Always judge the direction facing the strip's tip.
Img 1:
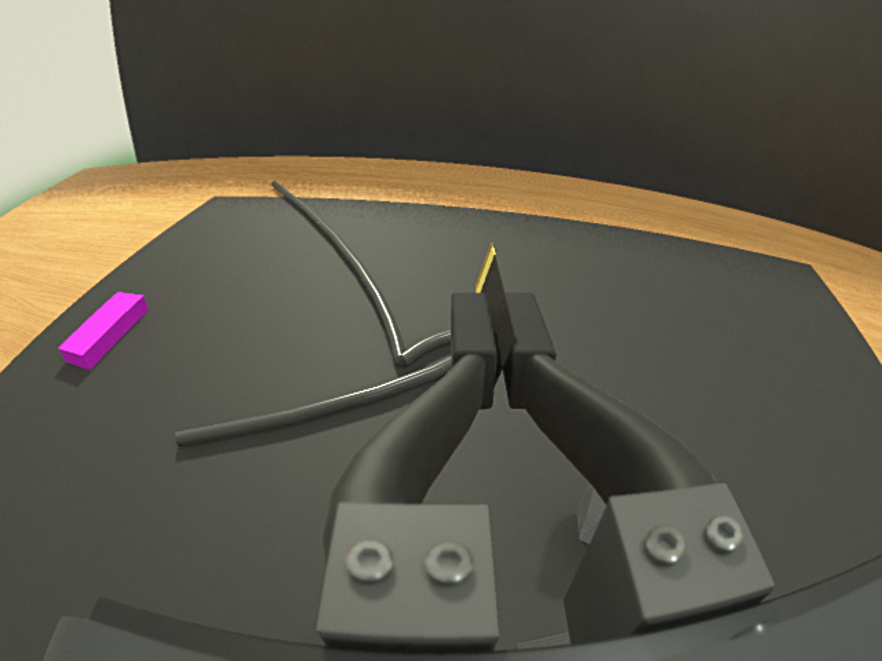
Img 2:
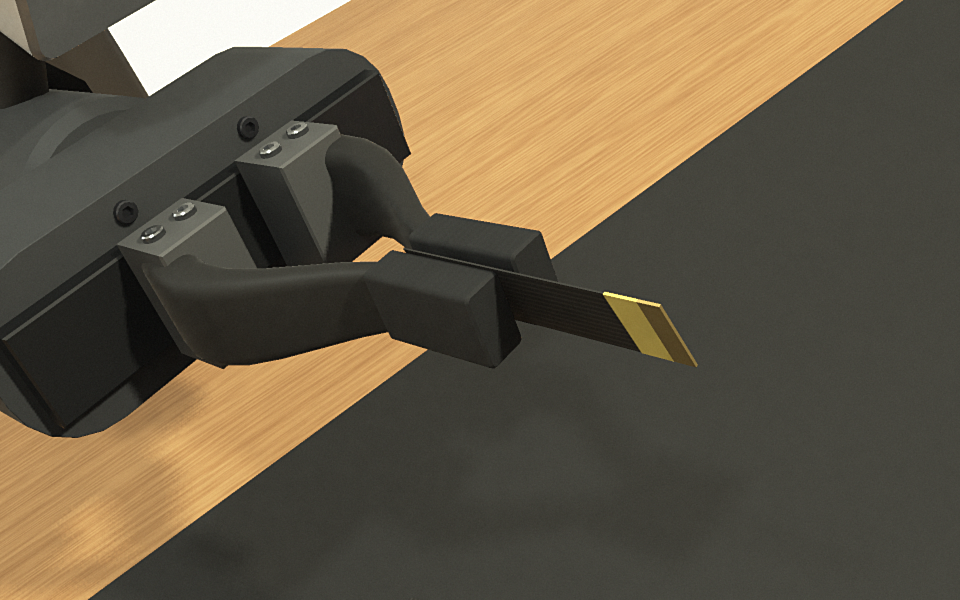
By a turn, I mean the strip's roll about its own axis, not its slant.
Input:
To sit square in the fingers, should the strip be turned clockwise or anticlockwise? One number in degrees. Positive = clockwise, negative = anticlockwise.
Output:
16
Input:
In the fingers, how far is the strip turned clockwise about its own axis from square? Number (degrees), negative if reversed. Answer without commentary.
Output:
-16
